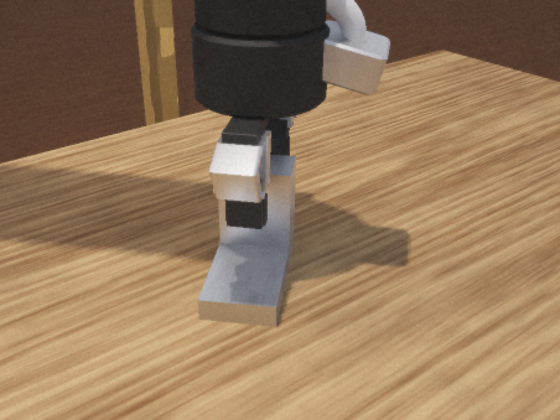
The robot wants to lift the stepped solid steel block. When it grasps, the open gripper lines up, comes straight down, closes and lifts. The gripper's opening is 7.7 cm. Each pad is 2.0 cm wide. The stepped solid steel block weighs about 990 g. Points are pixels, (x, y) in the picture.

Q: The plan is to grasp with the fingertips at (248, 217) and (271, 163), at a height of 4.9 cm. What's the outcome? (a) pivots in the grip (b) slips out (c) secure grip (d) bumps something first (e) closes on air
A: c
